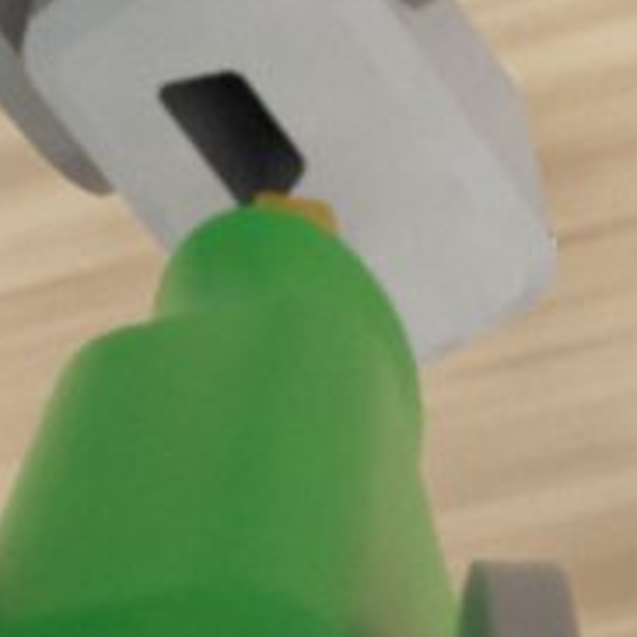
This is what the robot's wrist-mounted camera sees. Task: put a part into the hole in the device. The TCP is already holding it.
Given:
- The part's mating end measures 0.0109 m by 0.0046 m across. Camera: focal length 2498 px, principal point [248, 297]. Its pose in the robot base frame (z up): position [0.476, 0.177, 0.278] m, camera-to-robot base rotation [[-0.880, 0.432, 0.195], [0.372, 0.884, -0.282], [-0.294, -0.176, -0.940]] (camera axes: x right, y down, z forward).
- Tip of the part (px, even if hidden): [311, 262]
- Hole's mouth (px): [239, 139]
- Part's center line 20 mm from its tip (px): [286, 390]
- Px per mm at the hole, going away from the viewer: 14.3
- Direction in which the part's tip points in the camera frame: [0.09, -0.37, 0.92]
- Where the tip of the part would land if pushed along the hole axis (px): [310, 236]

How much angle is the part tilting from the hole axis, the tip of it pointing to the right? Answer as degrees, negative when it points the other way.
4.9

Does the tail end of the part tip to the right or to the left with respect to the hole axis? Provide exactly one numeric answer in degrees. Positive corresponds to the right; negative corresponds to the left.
-4.9

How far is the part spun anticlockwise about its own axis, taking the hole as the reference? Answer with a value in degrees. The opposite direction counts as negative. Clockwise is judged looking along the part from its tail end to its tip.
-19.0

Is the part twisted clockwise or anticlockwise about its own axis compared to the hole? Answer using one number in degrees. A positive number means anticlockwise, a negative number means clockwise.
-19.0

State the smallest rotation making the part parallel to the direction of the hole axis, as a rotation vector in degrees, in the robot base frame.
[-8, -1, 1]

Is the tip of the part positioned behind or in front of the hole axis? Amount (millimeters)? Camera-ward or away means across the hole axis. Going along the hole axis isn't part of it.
7.0 mm behind

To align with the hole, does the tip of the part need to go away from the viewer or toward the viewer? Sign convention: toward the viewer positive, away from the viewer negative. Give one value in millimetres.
7.0

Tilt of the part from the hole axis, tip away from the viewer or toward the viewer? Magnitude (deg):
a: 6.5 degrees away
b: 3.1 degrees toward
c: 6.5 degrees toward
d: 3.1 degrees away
a

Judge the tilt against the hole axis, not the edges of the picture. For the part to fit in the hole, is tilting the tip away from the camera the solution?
No

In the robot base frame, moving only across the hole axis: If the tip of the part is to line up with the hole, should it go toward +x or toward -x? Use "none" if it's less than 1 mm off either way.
none

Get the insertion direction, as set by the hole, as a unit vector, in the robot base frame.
[-0.04, -0.67, -0.75]
